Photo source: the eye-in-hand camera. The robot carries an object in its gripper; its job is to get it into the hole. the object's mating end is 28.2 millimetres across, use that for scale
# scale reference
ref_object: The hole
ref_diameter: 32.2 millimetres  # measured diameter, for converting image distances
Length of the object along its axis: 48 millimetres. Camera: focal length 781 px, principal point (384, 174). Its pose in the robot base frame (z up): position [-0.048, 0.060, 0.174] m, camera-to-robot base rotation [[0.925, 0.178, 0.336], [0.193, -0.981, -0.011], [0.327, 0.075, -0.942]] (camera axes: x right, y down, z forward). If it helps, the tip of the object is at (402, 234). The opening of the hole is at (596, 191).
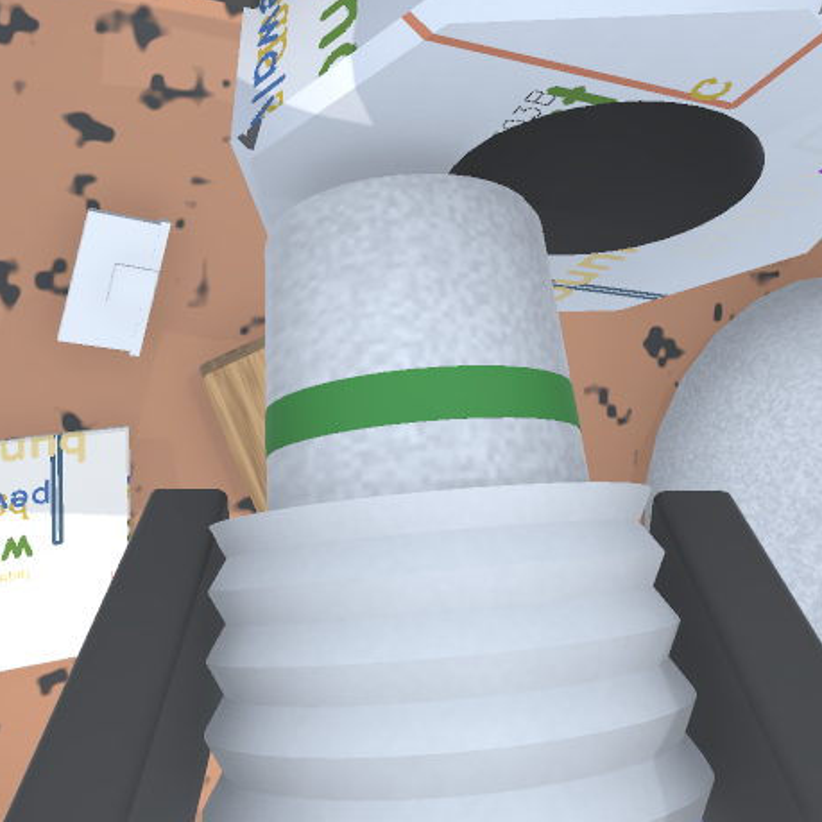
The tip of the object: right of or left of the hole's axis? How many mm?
Left, 20 mm
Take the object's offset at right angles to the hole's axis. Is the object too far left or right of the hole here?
left
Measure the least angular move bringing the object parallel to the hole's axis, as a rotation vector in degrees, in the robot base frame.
[-1, -2, -4]
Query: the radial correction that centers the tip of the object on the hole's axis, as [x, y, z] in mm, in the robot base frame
[17.6, 5.4, 8.4]
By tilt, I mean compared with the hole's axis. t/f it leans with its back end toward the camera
false
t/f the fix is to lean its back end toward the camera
true
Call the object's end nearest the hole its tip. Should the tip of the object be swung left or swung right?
It should be swung right.
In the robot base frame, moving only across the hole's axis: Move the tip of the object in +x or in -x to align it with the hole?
+x
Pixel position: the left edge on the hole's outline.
(441, 205)
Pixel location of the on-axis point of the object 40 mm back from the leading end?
(446, 693)
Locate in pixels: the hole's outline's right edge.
(760, 176)
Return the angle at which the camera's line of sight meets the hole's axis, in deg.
63°
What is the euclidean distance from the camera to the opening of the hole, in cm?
8.3 cm
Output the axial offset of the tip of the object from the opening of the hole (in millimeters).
3 mm
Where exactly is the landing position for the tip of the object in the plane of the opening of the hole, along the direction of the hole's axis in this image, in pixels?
(401, 205)
